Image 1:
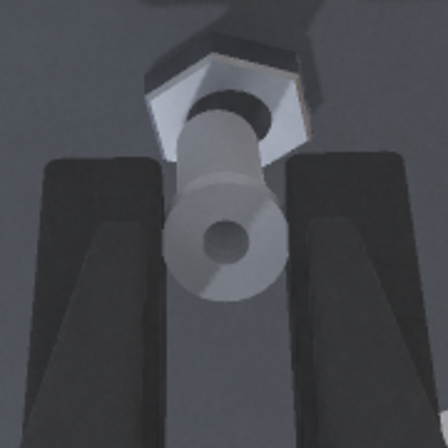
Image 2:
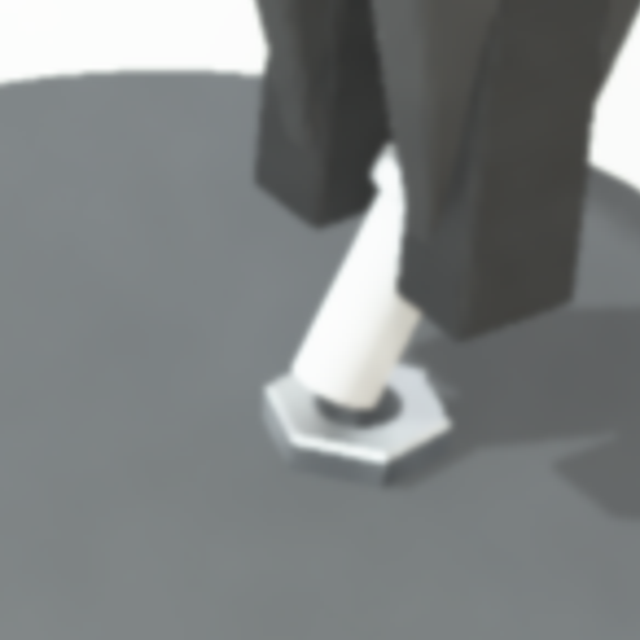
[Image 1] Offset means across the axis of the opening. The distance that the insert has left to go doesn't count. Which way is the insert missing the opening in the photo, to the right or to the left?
It's missing it to the left.
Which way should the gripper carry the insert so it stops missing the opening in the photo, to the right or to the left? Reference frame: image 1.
It should carry it to the right.
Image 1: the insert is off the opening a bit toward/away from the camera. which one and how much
away, 1.6 mm
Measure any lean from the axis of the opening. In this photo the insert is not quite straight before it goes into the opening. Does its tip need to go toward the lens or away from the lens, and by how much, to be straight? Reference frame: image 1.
Toward the lens, 25°
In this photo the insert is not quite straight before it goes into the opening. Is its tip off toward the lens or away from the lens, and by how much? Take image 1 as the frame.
Away from the lens, 25°
